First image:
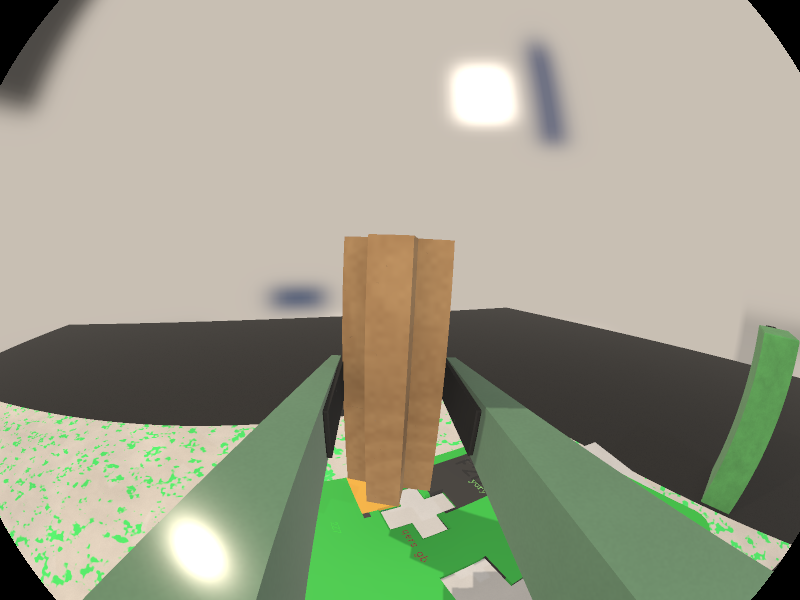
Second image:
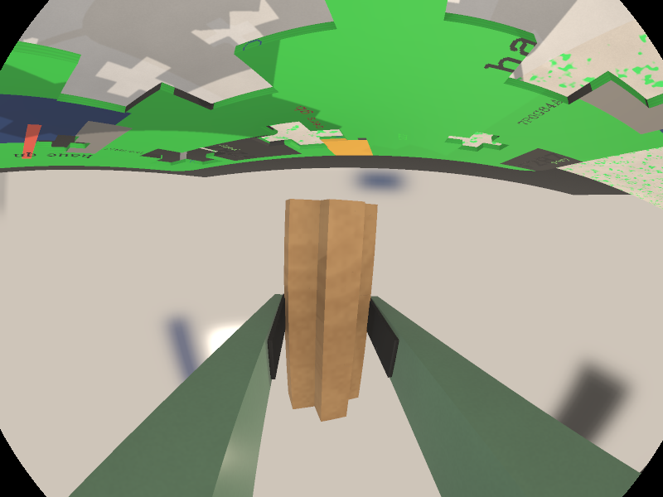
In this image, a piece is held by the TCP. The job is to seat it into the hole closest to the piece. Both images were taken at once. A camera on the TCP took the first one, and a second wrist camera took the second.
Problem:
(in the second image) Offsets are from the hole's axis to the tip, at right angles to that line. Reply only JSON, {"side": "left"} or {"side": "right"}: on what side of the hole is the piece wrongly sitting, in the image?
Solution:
{"side": "right"}
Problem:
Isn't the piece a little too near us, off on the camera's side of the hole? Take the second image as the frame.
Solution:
Yes
